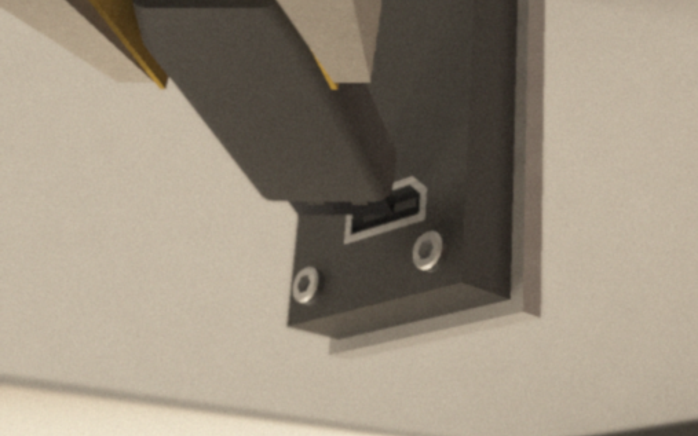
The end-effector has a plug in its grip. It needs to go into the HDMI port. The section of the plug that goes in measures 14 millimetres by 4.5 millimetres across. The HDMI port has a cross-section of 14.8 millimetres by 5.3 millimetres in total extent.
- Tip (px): [348, 202]
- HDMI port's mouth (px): [385, 208]
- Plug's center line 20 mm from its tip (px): [304, 130]
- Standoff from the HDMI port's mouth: 0.0050 m
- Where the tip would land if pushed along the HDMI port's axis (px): [374, 212]

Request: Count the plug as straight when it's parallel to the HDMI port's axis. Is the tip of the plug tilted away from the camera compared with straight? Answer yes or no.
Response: yes

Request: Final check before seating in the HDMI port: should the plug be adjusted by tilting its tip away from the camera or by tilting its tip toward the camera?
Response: It should be adjusted by tilting its tip 27.9° toward the camera.

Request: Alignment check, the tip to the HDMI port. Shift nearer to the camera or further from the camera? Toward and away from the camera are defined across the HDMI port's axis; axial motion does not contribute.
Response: Nearer

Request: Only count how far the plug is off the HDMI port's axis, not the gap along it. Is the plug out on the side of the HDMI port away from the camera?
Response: Yes
